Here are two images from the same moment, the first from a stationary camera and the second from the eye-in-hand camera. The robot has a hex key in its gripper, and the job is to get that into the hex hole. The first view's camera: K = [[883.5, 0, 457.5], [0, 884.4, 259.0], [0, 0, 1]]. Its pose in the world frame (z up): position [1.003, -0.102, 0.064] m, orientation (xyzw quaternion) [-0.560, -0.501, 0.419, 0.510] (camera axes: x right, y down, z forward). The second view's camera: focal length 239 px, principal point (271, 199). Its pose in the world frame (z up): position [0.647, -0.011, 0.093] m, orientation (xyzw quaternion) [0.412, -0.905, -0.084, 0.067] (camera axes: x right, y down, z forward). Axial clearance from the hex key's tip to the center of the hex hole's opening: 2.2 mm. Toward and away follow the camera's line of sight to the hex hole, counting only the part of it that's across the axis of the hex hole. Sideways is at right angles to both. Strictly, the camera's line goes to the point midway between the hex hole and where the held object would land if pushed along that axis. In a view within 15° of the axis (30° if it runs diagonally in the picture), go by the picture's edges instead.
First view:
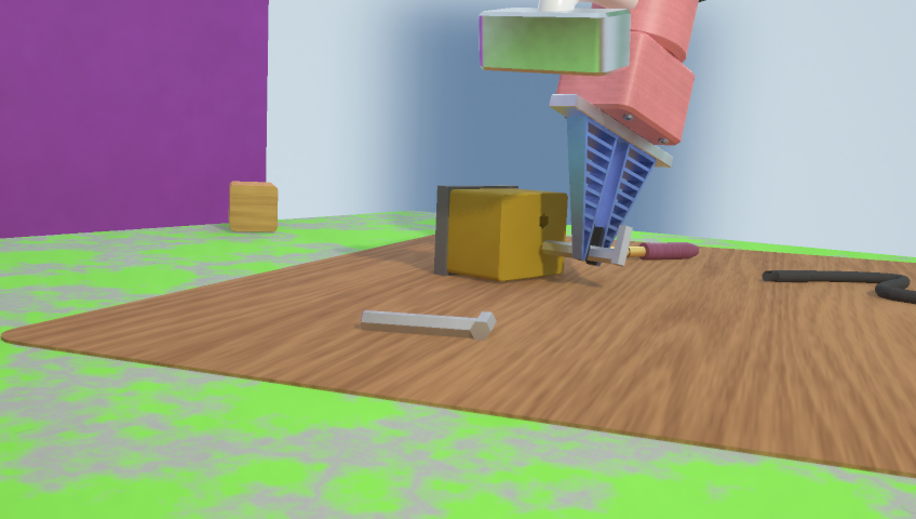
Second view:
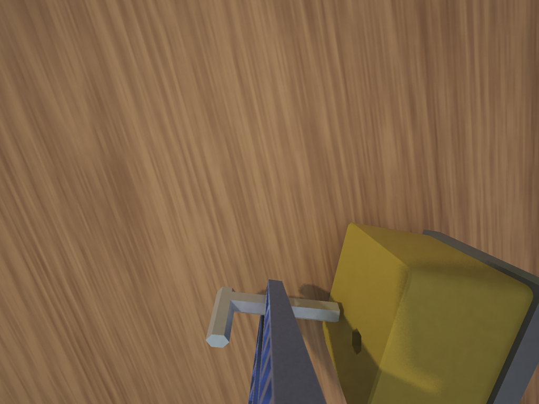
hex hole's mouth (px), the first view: (543, 221)
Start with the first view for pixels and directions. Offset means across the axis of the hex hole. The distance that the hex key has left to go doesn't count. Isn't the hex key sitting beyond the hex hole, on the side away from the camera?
Yes
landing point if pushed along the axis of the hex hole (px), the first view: (541, 246)
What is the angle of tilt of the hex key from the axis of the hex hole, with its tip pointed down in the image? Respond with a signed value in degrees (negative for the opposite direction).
-0.3
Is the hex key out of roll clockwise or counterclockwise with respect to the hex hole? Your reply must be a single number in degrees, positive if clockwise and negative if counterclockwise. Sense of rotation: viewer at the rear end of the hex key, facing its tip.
16.3
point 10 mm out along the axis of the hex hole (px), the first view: (560, 222)
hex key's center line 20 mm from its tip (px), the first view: (580, 251)
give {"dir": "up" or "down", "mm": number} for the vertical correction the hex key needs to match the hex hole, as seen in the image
{"dir": "up", "mm": 12.4}
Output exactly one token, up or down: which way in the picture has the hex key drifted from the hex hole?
down
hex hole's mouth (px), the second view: (355, 340)
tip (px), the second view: (337, 312)
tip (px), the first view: (545, 246)
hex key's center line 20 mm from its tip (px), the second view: (283, 307)
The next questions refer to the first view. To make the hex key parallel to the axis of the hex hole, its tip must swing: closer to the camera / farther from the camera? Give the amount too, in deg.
2.3° farther
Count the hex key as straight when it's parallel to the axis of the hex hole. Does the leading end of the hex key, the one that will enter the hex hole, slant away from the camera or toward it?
toward
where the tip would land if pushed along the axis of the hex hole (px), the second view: (343, 313)
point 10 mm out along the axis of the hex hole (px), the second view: (325, 337)
